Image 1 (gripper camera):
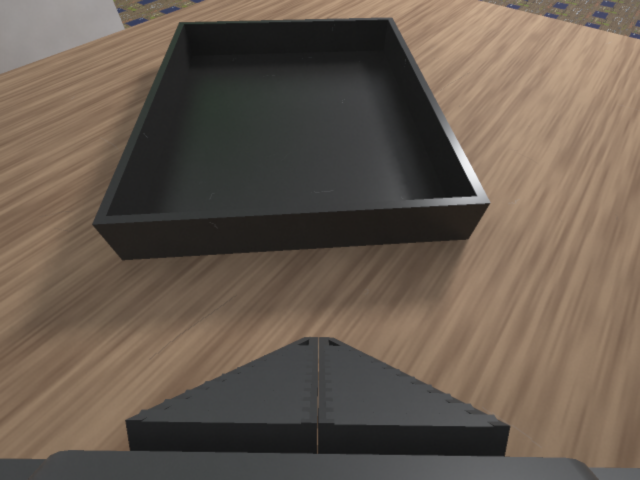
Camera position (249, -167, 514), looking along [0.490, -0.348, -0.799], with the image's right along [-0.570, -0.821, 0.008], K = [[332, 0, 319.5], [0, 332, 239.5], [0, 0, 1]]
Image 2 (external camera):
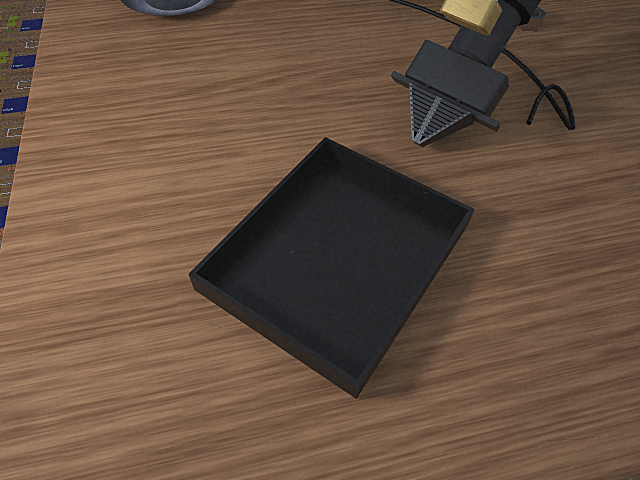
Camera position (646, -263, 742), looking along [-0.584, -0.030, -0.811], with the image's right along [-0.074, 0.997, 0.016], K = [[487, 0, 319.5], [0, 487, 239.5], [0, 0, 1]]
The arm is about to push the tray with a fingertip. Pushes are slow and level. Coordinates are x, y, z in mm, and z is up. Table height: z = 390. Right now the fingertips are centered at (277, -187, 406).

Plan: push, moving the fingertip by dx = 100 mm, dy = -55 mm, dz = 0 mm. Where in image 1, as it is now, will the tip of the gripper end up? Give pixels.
(297, 138)

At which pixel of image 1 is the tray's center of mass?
(292, 116)

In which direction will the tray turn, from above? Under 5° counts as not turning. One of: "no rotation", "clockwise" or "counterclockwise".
no rotation
